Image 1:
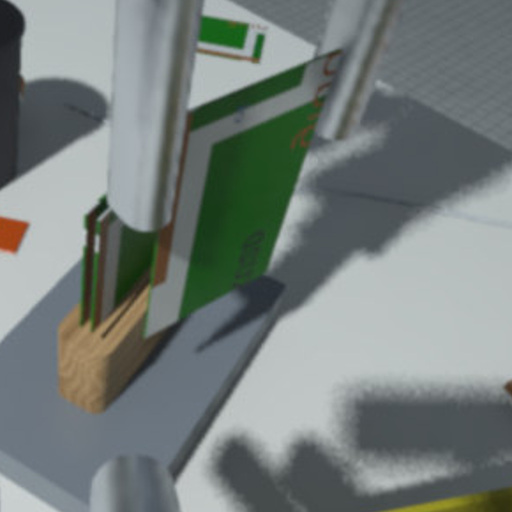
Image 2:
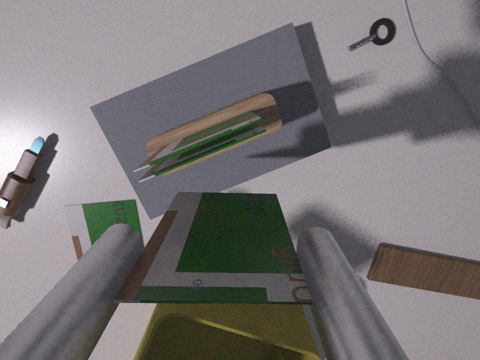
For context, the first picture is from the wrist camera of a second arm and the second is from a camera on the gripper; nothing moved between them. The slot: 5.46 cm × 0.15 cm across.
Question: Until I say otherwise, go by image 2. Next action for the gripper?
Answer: Swing the gripped plastic card's tail end 3° to the right, pivoting on its leading end. Roll it 23° anticlockwise, as seen from its tail end. Shift the gripped plastic card 7.9 mm to the left and 24.9 mm toward the top of the picture. Then push it straight in.
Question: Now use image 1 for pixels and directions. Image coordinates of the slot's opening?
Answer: [141, 290]
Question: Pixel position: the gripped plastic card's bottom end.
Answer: [207, 303]
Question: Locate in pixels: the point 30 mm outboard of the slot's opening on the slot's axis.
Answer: [150, 230]
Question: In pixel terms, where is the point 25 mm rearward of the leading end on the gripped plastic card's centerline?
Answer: [219, 254]
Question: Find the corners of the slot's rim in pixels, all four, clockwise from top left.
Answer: [174, 249], [177, 251], [105, 337], [101, 335]
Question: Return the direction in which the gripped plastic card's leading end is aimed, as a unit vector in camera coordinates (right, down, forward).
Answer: [-0.03, 0.58, 0.81]
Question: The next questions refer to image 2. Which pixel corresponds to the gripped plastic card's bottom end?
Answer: [227, 193]
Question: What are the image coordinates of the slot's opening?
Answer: [212, 145]
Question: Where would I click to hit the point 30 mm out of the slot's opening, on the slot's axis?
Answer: [209, 156]
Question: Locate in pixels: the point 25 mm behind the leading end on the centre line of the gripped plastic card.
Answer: [225, 211]
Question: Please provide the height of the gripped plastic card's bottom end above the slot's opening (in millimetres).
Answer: 11.5
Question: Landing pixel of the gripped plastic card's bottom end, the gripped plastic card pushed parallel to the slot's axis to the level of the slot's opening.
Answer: [227, 187]
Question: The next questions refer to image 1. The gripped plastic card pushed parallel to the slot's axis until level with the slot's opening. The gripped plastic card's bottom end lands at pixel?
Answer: [201, 325]
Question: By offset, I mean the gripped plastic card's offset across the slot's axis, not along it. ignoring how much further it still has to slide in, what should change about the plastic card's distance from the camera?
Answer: make it farther
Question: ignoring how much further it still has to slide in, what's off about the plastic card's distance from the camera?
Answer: it's too close
